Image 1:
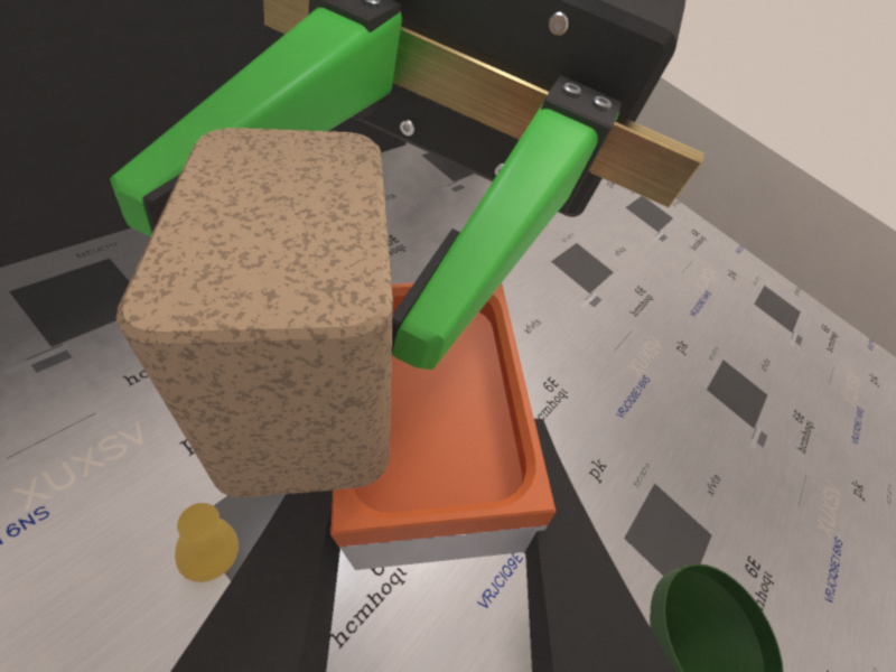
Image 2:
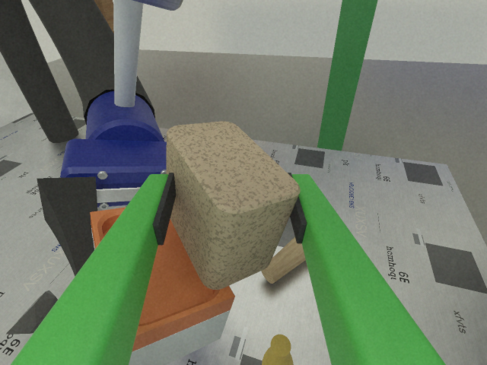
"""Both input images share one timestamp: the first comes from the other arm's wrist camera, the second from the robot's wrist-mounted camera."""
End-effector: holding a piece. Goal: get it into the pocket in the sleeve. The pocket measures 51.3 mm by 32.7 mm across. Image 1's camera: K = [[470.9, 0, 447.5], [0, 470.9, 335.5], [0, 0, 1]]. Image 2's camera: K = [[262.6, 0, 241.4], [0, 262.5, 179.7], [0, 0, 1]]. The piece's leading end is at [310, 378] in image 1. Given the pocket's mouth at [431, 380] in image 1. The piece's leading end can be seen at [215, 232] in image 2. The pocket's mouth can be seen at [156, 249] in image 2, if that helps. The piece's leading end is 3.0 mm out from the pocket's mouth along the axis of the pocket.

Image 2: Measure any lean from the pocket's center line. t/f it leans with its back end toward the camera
true

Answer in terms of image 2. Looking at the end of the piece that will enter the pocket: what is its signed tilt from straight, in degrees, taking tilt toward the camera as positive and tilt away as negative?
-6.5°

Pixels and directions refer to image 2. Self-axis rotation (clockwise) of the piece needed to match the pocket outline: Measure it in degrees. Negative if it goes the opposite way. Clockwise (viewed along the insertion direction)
1.6

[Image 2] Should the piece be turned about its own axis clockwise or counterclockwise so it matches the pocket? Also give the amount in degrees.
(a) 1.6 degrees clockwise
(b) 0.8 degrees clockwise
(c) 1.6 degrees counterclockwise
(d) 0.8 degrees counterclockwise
a

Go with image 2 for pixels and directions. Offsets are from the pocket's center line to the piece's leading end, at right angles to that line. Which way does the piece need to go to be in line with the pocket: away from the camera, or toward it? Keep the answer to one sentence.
It needs to go toward the camera.

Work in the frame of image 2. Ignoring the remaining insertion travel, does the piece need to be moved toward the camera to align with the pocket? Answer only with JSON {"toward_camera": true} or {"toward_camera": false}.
{"toward_camera": true}

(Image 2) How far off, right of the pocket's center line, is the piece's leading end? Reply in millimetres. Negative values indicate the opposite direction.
21.8

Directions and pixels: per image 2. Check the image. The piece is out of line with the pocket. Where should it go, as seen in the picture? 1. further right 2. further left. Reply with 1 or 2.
2

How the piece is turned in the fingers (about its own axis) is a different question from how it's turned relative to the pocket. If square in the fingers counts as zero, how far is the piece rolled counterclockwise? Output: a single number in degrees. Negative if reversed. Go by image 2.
29.3

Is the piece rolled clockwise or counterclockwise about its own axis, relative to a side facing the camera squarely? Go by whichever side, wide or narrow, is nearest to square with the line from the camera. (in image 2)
counterclockwise

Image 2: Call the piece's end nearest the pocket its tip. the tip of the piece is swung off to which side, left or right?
right
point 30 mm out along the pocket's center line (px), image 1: [428, 278]
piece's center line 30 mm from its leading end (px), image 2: [225, 177]
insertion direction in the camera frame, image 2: [-0.23, 0.83, 0.50]
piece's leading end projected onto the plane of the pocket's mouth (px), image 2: [213, 237]
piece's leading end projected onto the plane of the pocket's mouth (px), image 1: [313, 386]
